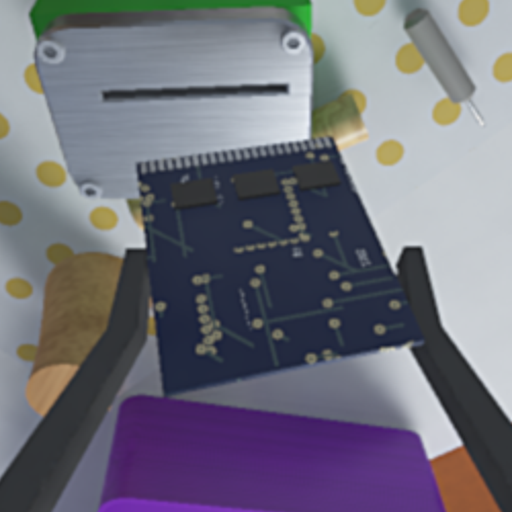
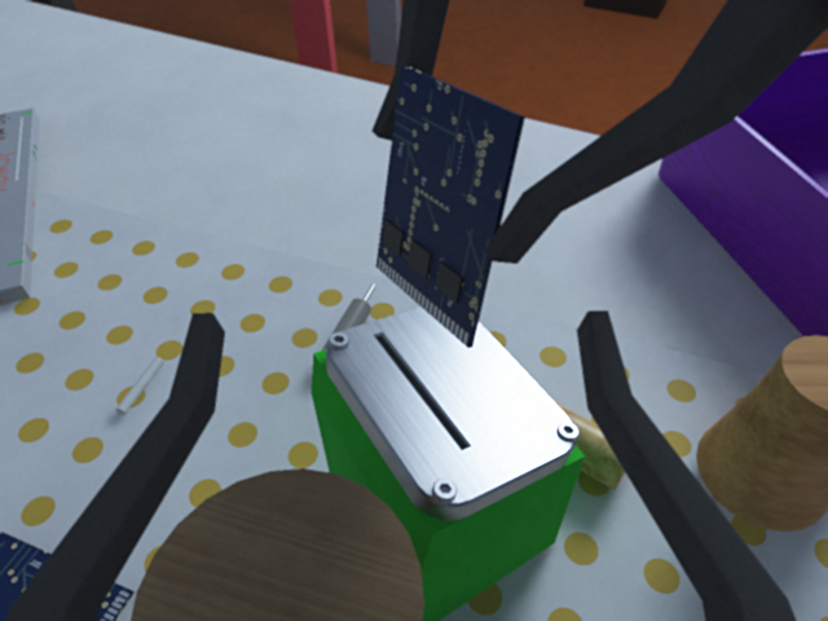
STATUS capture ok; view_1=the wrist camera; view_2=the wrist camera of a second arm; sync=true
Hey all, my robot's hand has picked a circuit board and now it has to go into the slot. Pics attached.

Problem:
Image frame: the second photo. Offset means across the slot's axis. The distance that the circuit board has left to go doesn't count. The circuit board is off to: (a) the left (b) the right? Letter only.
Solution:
a
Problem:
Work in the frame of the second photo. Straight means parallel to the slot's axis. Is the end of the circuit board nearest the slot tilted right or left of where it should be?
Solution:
right
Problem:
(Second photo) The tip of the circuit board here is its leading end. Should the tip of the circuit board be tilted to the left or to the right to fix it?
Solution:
The tip should be tilted to the left.
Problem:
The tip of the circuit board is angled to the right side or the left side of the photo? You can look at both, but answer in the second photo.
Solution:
It is angled to the right side.
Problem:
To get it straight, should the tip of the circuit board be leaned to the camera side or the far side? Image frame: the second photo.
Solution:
Lean it 10° to the far side.
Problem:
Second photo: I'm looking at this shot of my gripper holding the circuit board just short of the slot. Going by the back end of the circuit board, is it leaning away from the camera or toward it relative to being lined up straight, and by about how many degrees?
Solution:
Away from the camera, 10°
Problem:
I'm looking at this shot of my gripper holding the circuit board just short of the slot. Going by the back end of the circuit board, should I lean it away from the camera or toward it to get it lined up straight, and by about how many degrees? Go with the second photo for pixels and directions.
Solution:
Toward the camera, 10°
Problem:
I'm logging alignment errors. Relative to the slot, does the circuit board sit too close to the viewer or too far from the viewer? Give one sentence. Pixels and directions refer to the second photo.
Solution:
It sits too far from the viewer.
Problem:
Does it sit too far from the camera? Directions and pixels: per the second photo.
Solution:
Yes.
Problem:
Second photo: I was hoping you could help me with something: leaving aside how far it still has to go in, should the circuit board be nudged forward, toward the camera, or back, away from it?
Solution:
forward
